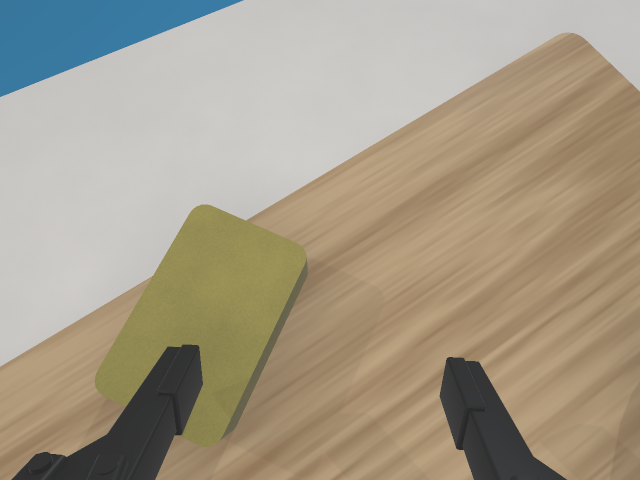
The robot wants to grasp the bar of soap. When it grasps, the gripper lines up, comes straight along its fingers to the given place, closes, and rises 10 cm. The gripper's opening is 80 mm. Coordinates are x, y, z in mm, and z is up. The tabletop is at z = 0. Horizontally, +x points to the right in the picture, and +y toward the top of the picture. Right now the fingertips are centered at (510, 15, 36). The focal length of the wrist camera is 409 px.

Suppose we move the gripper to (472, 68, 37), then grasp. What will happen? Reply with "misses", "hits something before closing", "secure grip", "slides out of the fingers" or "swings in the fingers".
misses

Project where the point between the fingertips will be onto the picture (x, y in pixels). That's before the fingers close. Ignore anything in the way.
(218, 219)
